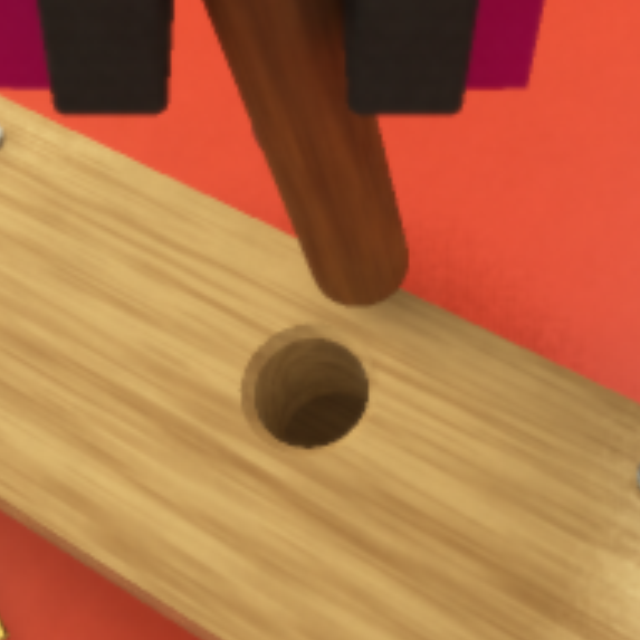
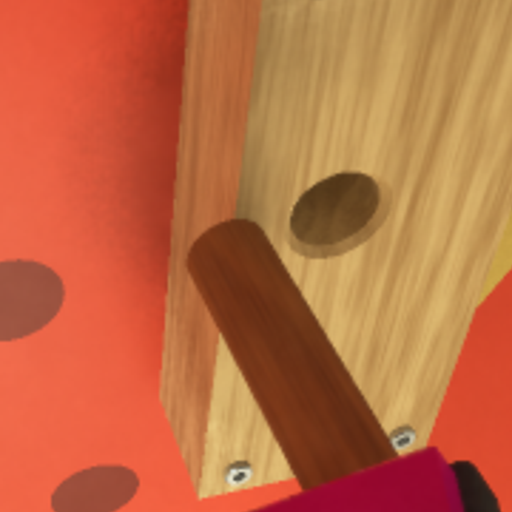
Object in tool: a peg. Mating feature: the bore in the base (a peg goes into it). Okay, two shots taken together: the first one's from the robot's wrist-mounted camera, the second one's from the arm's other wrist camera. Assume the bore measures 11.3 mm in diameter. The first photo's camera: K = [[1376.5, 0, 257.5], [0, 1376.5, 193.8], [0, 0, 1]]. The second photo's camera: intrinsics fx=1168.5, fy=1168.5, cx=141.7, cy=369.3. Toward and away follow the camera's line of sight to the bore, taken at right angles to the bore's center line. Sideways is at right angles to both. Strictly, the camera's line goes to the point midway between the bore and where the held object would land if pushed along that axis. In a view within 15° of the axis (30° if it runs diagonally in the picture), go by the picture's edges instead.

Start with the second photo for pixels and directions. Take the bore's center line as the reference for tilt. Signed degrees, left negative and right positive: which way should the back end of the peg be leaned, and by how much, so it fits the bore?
-2.6°
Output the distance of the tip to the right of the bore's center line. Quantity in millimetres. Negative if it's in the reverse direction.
-13
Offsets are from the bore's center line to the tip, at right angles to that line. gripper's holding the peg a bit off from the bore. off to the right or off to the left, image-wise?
to the left
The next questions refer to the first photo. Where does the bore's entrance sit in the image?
[309, 388]
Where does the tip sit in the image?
[359, 261]
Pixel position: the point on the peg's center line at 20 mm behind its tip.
[330, 169]
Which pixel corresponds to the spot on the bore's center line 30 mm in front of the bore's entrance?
[246, 247]
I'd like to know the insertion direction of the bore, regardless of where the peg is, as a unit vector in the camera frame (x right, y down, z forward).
[0.19, 0.48, 0.85]
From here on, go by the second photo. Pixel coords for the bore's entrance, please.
[338, 215]
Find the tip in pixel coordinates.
[226, 252]
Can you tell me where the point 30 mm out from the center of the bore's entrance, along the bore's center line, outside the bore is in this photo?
[451, 408]
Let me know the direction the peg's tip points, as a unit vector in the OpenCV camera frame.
[-0.31, -0.71, 0.63]
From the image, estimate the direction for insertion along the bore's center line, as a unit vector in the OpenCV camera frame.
[-0.28, -0.73, 0.62]
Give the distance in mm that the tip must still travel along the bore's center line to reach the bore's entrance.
0 mm
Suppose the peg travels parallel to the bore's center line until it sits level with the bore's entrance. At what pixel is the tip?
[225, 250]
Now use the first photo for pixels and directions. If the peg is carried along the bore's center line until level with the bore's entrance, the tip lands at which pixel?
[360, 262]
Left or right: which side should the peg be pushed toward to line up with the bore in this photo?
left
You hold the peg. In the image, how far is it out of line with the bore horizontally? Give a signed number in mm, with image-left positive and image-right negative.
-9 mm
